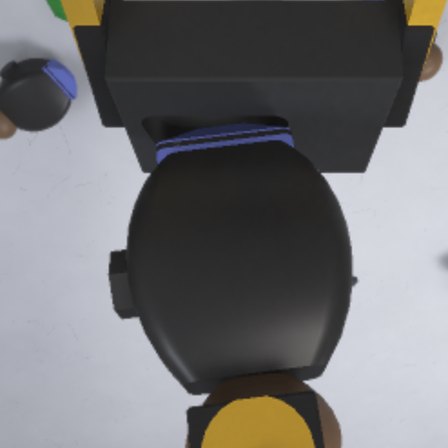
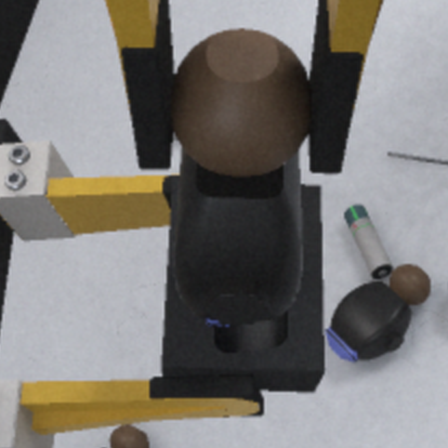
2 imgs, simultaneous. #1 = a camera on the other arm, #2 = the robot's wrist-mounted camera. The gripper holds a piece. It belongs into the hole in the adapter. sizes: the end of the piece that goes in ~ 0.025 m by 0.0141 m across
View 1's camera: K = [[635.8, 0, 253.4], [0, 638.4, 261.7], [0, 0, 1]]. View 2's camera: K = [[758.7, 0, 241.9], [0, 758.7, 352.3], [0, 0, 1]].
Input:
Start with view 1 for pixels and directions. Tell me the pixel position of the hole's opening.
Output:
(216, 137)
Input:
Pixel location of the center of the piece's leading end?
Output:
(222, 133)
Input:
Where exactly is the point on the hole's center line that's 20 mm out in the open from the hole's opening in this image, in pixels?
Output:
(214, 232)
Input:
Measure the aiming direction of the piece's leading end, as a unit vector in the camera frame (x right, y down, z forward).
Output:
[-0.13, -0.93, 0.33]
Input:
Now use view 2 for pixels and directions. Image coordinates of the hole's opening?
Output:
(251, 298)
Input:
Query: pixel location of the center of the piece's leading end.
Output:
(237, 291)
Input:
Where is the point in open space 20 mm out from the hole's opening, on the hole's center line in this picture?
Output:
(259, 259)
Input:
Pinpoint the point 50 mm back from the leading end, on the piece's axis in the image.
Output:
(240, 139)
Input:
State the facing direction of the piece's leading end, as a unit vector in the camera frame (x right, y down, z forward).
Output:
[-0.02, 0.47, 0.88]
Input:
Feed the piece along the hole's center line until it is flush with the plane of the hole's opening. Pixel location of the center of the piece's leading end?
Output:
(237, 292)
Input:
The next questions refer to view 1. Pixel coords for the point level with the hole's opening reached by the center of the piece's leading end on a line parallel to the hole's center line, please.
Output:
(222, 129)
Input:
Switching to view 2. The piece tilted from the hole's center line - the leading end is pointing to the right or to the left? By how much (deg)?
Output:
Right, 4 deg
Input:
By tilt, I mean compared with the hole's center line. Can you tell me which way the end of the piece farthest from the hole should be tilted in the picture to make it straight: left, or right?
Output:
Right
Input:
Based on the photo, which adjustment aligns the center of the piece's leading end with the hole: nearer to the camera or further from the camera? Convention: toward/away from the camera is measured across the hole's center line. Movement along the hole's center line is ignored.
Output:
Nearer
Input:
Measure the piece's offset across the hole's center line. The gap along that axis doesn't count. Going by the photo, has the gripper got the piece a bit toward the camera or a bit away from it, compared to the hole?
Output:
A bit away from the camera, 0.9 mm.
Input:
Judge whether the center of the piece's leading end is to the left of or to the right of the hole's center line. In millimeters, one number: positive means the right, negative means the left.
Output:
-3.6
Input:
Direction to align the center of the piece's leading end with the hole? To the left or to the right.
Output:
Right
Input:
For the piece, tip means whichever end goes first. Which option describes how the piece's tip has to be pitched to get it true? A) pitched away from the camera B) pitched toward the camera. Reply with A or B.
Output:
A
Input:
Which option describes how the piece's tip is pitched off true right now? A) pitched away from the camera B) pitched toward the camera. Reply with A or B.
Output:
B
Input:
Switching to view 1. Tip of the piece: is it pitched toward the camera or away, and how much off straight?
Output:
Away, 4°
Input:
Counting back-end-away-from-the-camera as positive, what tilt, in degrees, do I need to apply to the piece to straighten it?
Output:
4 degrees
